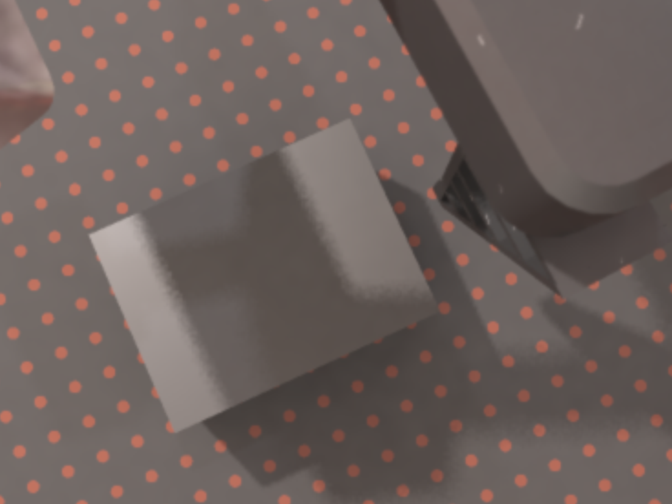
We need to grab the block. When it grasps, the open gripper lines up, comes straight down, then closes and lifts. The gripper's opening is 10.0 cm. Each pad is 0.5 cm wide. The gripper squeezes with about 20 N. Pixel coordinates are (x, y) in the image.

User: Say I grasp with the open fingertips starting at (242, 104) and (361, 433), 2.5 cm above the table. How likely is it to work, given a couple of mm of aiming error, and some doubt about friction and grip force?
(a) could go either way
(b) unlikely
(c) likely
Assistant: c
